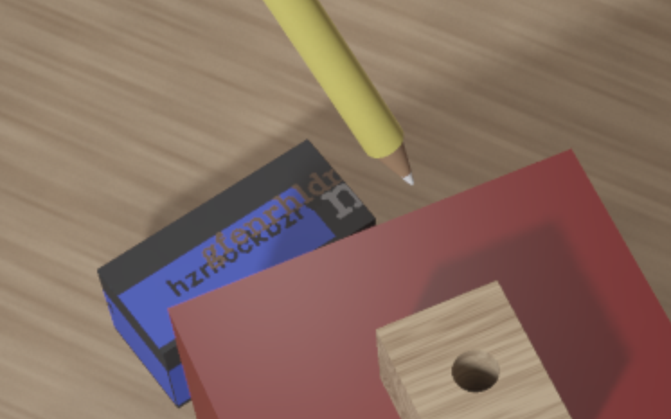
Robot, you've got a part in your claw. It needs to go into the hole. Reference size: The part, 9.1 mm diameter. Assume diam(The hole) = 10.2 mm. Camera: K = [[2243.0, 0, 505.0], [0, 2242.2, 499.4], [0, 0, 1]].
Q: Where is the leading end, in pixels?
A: (412, 183)
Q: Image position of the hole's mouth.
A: (475, 371)
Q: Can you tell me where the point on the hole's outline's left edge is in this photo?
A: (451, 372)
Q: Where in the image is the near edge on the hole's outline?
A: (476, 392)
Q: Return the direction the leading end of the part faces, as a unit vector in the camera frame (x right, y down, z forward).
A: [0.39, 0.54, 0.75]
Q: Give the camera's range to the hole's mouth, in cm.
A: 47.4 cm
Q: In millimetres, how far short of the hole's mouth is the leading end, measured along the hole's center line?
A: 8 mm
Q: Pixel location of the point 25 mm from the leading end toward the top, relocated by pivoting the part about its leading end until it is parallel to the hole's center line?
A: (408, 116)
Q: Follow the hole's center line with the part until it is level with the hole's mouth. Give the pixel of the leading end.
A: (413, 202)
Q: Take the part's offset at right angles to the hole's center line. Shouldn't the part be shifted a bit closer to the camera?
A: Yes
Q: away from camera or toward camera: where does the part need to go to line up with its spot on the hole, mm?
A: toward camera, 42 mm
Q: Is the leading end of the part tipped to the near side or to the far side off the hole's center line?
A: near side
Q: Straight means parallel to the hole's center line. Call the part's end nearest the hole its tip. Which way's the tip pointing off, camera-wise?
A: Toward the camera.
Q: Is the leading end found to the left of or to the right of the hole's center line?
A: left
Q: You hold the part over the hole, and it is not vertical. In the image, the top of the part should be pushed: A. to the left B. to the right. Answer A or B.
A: B
